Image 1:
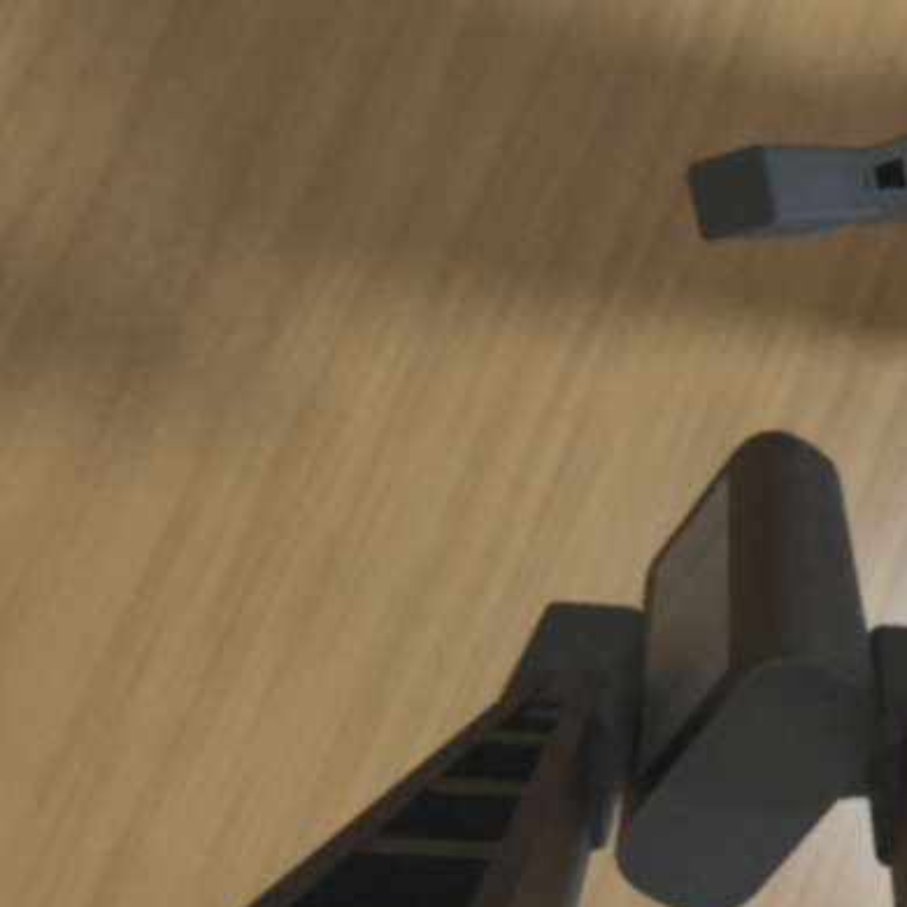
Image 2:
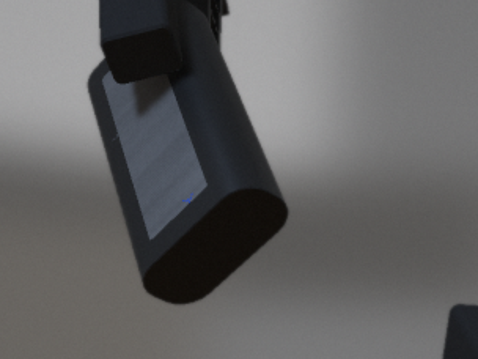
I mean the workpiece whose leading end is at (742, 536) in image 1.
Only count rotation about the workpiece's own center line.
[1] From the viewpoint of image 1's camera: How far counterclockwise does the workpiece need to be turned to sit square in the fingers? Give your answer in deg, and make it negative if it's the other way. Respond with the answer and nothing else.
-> 32
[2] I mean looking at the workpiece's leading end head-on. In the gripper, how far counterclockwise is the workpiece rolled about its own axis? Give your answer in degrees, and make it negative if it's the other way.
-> 32
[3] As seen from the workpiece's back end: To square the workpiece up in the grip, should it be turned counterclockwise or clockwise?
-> counterclockwise
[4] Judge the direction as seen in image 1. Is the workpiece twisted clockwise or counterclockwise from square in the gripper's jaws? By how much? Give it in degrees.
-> clockwise, 32°
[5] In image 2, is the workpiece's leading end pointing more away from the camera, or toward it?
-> toward
